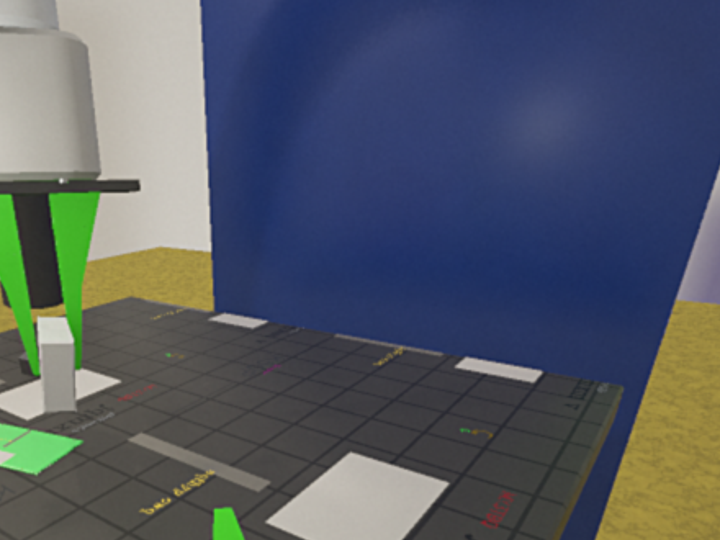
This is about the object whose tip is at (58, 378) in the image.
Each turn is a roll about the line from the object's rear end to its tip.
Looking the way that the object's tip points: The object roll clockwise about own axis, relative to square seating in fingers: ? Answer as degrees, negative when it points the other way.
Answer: -6

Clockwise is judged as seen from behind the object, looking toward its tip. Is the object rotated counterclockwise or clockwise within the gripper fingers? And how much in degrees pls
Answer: 6° counterclockwise

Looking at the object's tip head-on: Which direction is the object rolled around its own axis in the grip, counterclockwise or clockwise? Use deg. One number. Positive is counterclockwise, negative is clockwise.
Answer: -6

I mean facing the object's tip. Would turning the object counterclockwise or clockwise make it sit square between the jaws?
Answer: Counterclockwise
